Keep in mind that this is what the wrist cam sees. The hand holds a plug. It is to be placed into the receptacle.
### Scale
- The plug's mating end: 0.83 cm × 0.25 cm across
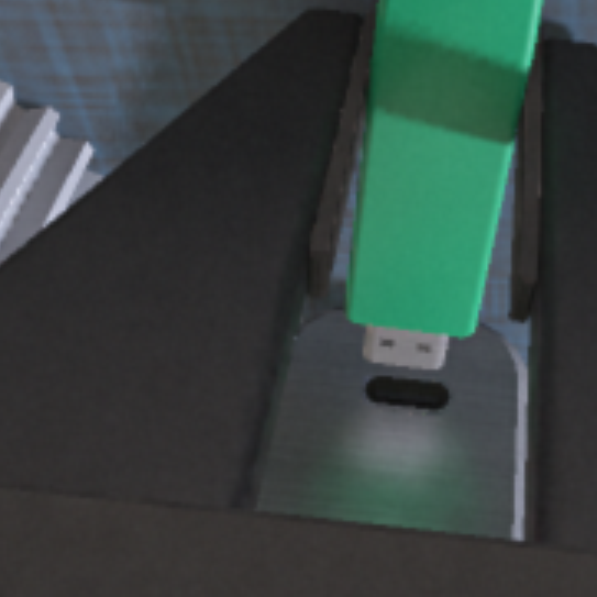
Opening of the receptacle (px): (407, 393)
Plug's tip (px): (403, 357)
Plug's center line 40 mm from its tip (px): (455, 33)
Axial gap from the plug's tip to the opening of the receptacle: 6.8 mm
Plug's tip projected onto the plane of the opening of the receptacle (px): (398, 393)
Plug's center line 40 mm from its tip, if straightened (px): (437, 70)
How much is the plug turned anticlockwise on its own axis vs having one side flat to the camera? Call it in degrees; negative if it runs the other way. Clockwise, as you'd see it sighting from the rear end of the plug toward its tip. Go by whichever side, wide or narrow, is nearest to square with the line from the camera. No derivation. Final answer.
+1
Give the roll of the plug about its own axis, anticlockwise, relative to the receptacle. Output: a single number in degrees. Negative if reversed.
0
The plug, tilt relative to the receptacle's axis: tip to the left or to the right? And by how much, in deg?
Left, 1°
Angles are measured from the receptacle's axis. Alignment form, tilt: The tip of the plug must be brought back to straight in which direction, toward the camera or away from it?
The tip must be brought back 7° away from the camera.
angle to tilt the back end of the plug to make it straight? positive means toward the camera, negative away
+7°
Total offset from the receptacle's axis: 0.9 mm
